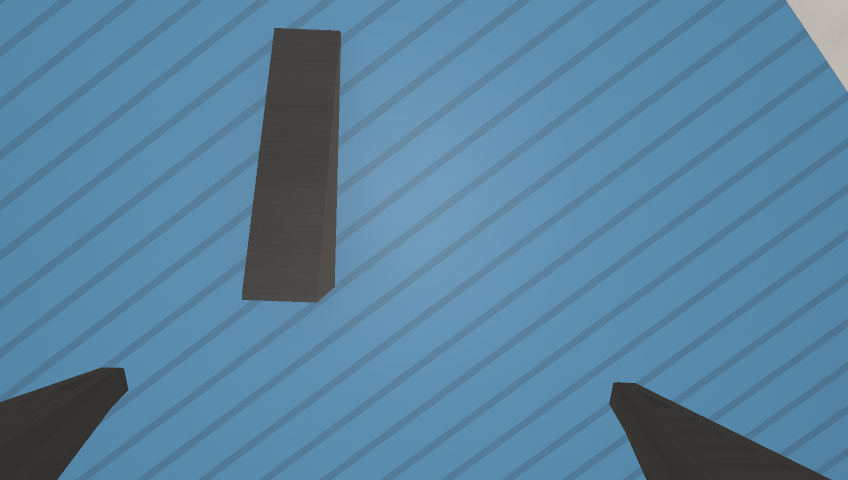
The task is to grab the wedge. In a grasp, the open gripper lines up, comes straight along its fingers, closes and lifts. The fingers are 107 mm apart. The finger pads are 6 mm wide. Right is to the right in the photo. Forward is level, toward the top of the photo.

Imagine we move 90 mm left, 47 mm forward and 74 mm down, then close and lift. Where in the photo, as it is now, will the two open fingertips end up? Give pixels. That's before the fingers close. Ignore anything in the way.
(5, 183) and (293, 193)

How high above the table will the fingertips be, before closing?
15 mm

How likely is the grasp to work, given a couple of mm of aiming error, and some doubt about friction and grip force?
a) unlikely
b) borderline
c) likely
a
